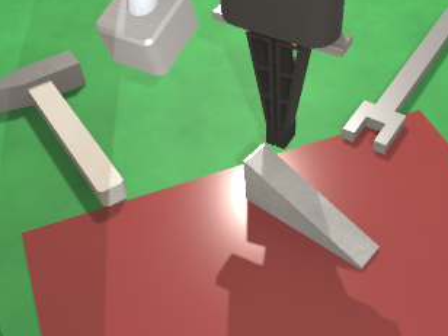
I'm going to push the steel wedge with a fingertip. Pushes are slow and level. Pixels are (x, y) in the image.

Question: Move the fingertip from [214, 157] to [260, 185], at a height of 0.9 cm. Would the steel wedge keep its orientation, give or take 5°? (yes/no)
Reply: yes
